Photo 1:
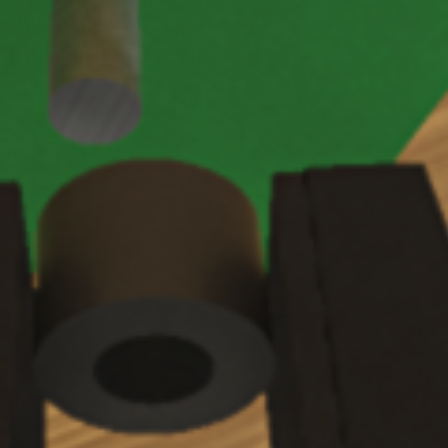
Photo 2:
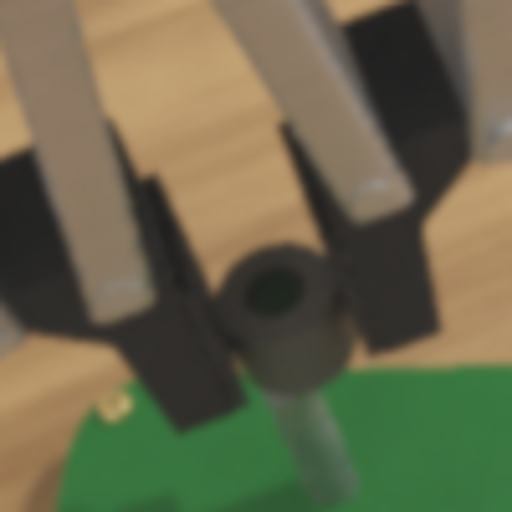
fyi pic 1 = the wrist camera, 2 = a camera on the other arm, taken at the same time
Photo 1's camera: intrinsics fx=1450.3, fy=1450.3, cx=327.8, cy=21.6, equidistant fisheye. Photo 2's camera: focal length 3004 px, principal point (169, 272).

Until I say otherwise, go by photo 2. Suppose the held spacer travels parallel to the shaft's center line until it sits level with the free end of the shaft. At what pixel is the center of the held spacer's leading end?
(317, 387)
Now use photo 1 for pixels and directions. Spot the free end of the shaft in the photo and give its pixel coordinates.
(94, 111)
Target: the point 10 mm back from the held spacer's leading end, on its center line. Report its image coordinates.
(153, 362)
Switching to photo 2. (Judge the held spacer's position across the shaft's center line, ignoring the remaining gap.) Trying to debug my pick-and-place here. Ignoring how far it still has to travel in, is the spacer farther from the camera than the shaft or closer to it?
Closer
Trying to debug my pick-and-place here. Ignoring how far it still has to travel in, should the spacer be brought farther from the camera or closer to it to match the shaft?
Farther
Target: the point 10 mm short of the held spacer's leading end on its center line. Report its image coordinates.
(276, 295)
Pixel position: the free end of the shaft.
(285, 381)
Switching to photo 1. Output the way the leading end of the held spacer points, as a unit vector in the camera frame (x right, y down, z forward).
[-0.12, -0.66, 0.74]
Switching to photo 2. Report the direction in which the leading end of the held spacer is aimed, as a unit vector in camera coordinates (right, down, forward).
[0.29, 0.59, 0.75]
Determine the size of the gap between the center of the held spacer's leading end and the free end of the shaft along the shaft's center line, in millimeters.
8 mm
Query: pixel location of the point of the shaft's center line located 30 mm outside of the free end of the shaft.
(214, 226)
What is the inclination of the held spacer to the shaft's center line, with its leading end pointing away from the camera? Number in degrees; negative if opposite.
-0.4
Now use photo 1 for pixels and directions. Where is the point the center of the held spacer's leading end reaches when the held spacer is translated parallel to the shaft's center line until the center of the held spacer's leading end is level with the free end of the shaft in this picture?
(144, 136)
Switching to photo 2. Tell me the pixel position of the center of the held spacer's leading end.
(299, 346)
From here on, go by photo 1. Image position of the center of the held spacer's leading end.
(148, 231)
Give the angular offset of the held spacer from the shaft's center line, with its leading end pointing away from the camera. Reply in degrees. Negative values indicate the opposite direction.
0.5
